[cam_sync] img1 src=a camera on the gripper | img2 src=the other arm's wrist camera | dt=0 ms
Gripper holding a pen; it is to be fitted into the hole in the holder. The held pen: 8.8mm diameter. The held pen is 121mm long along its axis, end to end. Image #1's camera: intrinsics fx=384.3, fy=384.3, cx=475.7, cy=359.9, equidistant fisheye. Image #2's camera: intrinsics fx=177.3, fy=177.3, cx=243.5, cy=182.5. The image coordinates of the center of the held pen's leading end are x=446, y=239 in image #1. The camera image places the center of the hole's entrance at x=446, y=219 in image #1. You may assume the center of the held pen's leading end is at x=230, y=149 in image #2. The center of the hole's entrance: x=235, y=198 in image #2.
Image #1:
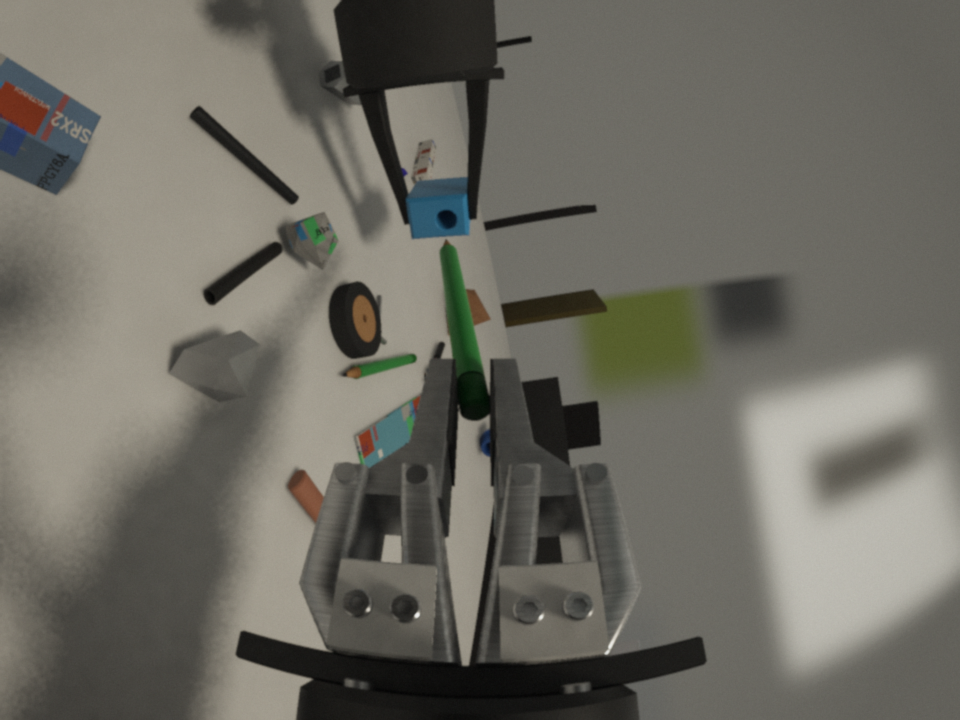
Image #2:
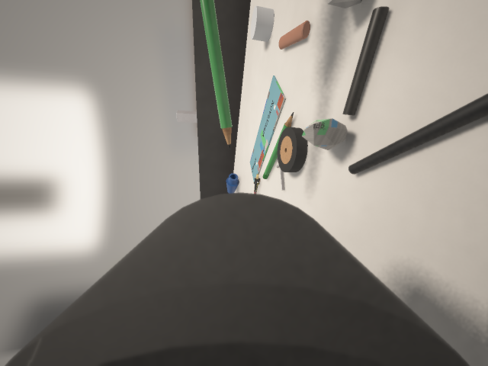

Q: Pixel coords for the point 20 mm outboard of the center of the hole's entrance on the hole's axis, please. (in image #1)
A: x=443, y=230

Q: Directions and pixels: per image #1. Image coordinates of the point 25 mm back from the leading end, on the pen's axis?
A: x=449, y=259

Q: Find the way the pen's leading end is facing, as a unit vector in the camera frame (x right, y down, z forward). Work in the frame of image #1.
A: [-0.13, -0.64, 0.76]

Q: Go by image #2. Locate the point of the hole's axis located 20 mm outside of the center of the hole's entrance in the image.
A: x=235, y=177

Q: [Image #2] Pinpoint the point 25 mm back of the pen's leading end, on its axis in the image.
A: x=224, y=116

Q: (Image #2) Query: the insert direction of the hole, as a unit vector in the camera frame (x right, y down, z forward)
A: [-0.01, 0.94, 0.34]

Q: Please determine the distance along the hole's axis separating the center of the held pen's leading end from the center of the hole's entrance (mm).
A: 45 mm

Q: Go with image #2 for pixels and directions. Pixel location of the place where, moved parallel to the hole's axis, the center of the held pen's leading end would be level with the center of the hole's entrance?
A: x=230, y=200

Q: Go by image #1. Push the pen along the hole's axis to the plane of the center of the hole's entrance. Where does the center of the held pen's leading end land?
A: x=451, y=213

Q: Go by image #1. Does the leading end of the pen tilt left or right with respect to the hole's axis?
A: Left

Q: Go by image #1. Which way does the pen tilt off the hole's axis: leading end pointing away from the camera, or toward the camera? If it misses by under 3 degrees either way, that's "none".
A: none

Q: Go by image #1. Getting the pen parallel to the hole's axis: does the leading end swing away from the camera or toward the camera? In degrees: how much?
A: Toward, 2.0 degrees

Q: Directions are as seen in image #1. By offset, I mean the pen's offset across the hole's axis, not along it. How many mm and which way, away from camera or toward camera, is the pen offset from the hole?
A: 5 mm toward the camera.

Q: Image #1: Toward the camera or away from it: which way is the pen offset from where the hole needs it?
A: Toward

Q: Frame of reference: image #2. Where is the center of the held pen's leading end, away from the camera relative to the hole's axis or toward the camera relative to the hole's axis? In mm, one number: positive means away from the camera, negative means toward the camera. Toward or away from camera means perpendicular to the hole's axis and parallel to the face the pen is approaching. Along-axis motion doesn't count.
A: -4

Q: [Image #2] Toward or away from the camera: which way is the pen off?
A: Toward the camera
